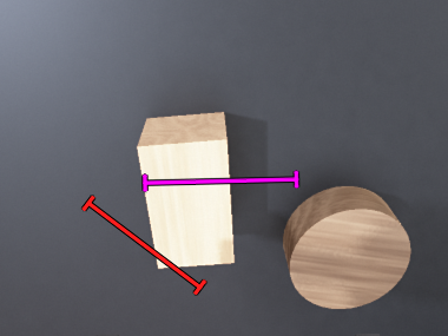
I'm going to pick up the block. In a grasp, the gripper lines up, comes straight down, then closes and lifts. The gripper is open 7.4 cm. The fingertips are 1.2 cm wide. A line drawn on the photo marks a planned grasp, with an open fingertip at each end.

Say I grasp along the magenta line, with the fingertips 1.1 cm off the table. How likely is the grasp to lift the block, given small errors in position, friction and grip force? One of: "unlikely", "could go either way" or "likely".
likely
